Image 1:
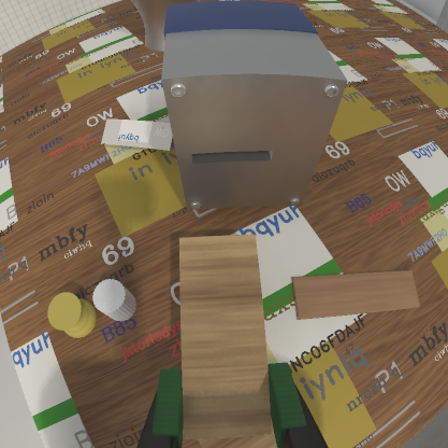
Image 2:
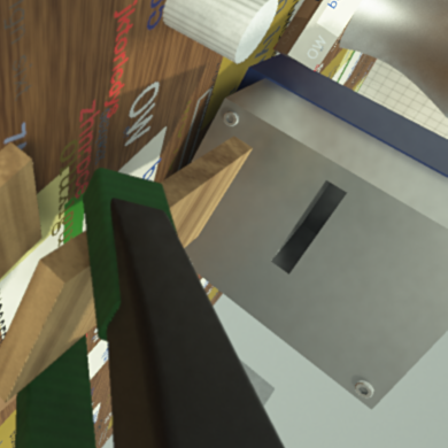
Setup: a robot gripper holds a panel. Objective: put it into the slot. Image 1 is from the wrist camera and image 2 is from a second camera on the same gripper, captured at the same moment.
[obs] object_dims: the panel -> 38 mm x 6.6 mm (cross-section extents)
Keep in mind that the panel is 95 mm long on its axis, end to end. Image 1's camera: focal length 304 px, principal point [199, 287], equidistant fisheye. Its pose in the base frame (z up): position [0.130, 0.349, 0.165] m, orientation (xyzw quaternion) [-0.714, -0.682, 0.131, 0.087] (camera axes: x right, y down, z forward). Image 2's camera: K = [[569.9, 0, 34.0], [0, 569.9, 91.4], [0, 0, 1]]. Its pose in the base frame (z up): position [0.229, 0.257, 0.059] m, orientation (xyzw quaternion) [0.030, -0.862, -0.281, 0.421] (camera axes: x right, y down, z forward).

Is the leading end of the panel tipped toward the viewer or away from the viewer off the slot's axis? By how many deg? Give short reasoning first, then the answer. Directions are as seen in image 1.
If it were straight, the panel would be seen about 63° from end-on
It's seen about 63° from end-on
Its back end leans 63 - 63 = 0°
Answer: 0°
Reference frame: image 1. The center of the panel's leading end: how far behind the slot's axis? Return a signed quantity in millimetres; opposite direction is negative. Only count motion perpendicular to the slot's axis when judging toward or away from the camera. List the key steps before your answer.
Image 1: leading end at [217, 238], slot at [232, 156]
Image 2: leading end at [215, 187], slot at [307, 228]
Let g be the gap along the axis, d the offset away from image 1's camera, and s the offset to the right in image 1
s ≈ -11.1 mm
In image 1 it looks 39.8 mm out along the axis: 0.75 g + 0.67 d + 0.03 s = 39.8
In image 2 it looks -27.8 mm across the axis (right is positive): -0.99 d + 0.1 s = -27.8
Solving: g = 29.4 mm, d = 27.0 mm
Answer: +27.0
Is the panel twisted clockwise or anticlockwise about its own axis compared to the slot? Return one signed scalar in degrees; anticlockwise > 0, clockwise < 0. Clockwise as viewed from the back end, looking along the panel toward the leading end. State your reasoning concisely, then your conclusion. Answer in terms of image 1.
Across its leading end, its midline runs from [179, 240] to [254, 237]
Matched to the slot, that would run from [180, 240] to [254, 236]
So it's rolled about 1° clockwise
Answer: -1
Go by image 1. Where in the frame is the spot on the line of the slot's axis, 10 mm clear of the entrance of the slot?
[234, 172]
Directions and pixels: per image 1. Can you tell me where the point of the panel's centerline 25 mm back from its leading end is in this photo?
[220, 285]
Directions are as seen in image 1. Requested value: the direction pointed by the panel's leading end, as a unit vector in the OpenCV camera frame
[-0.04, -0.95, 0.31]
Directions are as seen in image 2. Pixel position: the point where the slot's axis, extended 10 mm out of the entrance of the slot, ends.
[298, 239]
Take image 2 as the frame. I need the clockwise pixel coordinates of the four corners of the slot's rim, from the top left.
[326, 179], [347, 192], [289, 274], [270, 261]
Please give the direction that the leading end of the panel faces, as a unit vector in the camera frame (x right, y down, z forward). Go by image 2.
[0.64, -0.19, 0.74]
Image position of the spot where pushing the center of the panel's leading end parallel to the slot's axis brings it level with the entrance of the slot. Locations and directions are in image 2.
[249, 162]
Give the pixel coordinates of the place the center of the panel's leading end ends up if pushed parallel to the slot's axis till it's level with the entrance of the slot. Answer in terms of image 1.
[213, 190]
